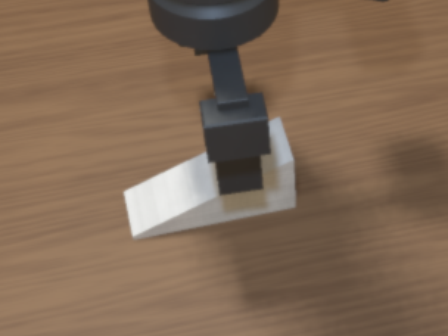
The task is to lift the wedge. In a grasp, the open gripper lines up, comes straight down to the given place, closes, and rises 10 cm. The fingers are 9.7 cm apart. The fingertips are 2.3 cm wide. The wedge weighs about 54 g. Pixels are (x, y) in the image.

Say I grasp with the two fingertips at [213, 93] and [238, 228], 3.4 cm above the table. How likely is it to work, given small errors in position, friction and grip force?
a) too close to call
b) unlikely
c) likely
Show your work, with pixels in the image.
Way in: clear.
Between the pads: nothing. They close 0.4 cm short of it.
Answer: b
